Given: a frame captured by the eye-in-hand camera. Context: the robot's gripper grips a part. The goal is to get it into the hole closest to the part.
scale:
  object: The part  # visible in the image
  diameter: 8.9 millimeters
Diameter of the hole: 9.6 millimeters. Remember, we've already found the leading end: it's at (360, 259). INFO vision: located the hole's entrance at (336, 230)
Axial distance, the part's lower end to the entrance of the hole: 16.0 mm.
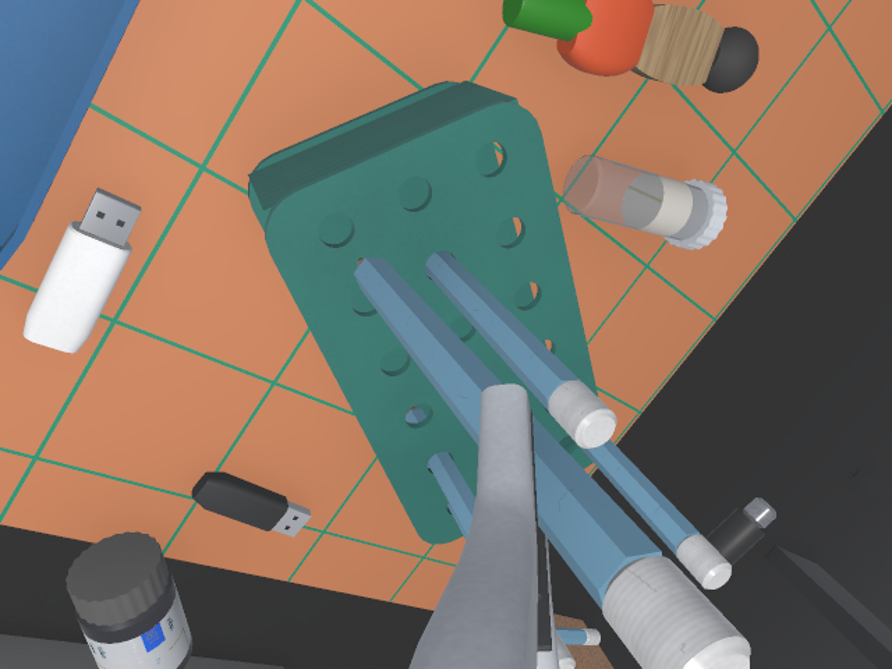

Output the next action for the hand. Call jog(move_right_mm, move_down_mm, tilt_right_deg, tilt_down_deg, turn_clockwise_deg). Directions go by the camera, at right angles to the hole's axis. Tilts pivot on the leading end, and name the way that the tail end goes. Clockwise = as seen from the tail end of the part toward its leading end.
jog(-2.0, -2.2, -1, 3, 0)

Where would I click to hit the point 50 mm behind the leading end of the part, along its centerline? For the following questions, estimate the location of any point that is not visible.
(432, 345)

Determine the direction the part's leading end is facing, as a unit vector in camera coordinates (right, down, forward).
[-0.37, -0.41, 0.83]

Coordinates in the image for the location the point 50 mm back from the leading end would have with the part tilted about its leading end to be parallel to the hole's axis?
(430, 360)

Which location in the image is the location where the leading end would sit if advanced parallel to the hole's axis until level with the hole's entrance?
(344, 237)

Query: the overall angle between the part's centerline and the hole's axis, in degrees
3 degrees
